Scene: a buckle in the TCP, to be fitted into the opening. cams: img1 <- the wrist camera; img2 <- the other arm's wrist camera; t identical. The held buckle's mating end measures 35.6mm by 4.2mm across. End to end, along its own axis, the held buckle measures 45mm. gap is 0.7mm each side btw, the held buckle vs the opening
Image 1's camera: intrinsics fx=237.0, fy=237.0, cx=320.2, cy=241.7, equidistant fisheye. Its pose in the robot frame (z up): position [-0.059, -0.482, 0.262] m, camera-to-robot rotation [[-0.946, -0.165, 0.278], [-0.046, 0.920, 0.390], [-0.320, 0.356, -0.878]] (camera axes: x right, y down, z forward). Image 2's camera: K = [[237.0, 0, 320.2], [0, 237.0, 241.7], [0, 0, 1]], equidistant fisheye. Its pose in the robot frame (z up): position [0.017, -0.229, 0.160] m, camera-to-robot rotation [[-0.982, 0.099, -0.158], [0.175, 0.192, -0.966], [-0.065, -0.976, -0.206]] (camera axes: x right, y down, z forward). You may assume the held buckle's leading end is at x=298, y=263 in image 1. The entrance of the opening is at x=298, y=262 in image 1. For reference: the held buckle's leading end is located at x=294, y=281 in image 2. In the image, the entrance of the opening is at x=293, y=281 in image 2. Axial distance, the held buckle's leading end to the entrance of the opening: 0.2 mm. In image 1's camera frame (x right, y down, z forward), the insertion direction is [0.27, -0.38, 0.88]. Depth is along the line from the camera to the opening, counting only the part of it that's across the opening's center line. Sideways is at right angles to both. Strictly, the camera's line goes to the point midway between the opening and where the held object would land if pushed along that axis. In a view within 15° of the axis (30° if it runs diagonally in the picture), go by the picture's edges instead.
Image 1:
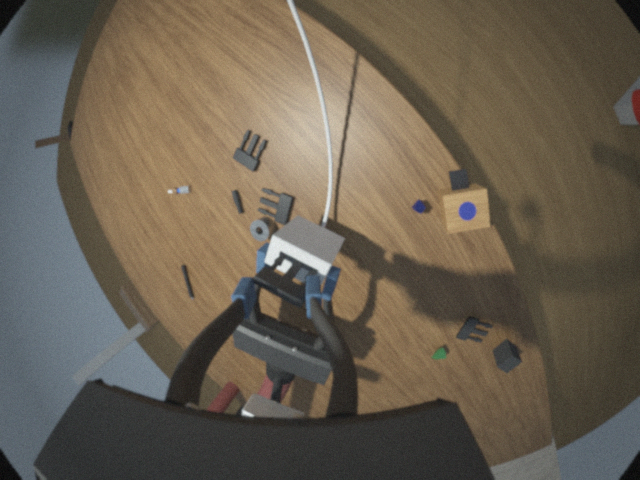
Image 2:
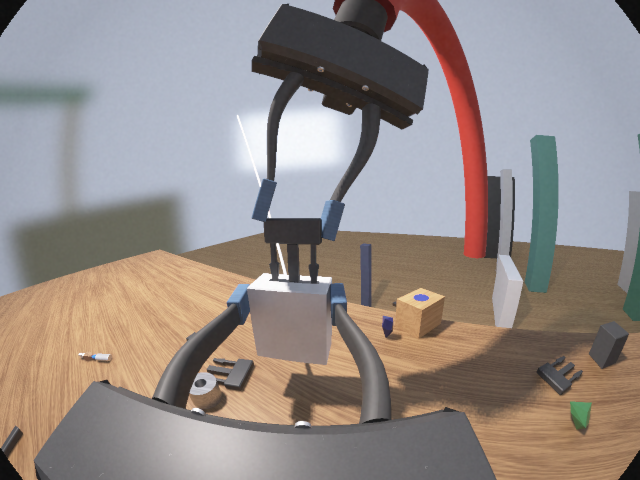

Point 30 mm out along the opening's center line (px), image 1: x=284, y=281
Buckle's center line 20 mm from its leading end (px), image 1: x=289, y=275
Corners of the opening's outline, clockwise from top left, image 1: x=280, y=250, x=319, y=270, x=316, y=275, x=278, y=255
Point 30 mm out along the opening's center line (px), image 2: x=291, y=239
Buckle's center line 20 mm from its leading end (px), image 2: x=293, y=254
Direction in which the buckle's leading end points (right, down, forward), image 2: [0.01, 0.98, 0.22]
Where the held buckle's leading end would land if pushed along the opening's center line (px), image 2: x=294, y=281
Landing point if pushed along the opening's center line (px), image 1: x=298, y=263

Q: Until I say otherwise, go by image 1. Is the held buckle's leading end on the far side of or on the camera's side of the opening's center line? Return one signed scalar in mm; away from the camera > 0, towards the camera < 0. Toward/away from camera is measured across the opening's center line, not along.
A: 0

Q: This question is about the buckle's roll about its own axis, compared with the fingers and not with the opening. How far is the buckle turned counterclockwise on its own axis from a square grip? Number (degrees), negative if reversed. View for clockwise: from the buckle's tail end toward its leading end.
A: -23

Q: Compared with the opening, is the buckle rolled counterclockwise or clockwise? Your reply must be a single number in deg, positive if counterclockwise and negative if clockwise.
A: 0

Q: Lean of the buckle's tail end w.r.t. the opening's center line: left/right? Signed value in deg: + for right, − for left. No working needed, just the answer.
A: 0
